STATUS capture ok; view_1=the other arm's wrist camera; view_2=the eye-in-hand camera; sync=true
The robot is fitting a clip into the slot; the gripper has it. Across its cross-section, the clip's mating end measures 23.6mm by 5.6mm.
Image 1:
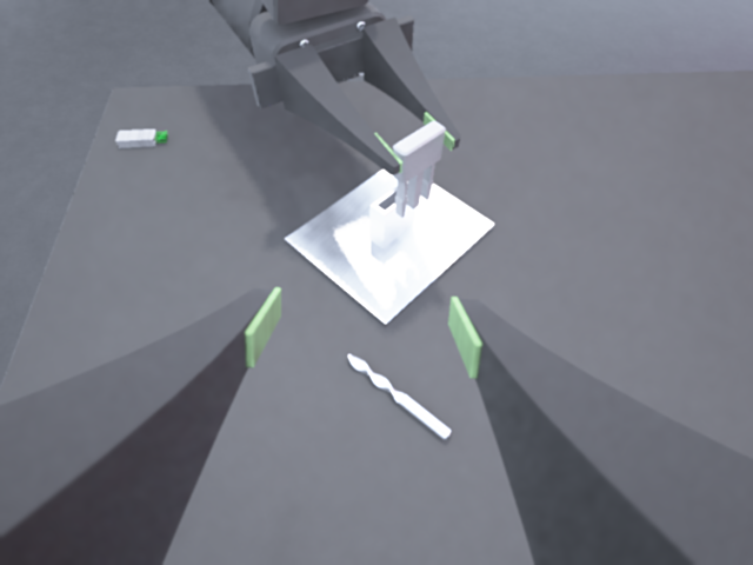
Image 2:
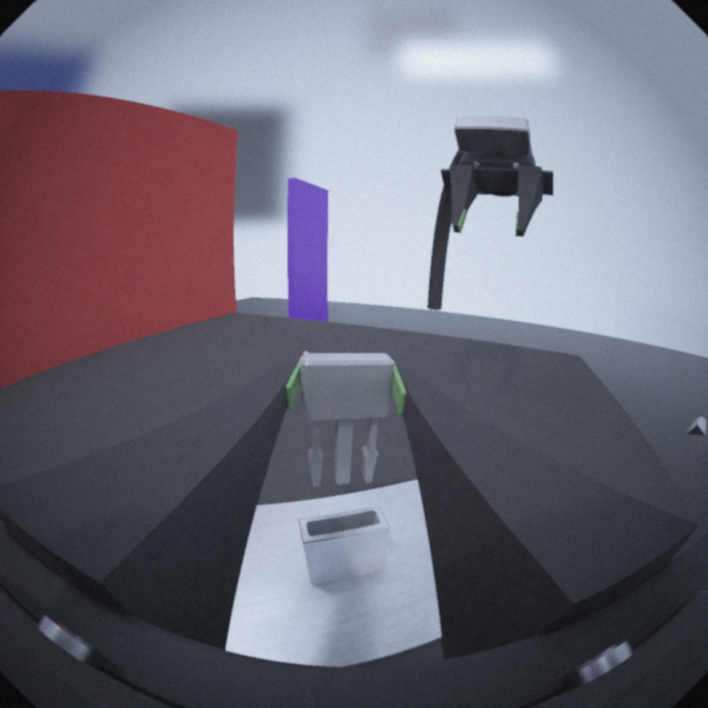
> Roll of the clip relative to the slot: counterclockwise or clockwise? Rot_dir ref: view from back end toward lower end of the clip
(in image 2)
Clockwise

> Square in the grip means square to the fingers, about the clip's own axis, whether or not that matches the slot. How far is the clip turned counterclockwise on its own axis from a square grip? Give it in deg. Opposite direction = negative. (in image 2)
10

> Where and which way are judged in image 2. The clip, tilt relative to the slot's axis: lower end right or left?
Left

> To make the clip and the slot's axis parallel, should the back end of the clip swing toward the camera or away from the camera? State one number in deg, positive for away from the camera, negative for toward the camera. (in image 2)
-1

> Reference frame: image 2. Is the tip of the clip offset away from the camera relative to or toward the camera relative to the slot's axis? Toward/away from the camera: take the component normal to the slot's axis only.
Away

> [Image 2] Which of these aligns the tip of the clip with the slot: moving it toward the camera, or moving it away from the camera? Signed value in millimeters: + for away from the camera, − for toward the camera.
-15.6

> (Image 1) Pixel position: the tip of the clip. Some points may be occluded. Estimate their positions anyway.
[412, 205]

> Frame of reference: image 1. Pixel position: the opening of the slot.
[395, 197]

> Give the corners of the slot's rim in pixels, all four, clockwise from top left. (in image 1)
[376, 205], [405, 183], [413, 189], [384, 211]

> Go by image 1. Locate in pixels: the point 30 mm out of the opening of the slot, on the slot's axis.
[399, 155]

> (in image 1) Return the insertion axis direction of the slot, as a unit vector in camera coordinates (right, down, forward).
[-0.03, 0.56, 0.83]

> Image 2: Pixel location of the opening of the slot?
[343, 523]

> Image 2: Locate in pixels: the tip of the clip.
[341, 479]

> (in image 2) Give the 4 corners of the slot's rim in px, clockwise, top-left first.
[305, 521], [374, 509], [381, 523], [308, 536]

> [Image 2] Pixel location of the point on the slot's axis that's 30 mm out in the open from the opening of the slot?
[342, 456]

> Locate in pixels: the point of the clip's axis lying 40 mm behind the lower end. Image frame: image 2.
[346, 379]

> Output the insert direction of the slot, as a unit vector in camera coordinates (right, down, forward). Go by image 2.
[-0.01, 0.95, 0.31]

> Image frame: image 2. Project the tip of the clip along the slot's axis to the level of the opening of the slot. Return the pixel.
[341, 492]

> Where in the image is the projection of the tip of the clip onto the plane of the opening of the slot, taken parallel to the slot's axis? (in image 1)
[411, 214]
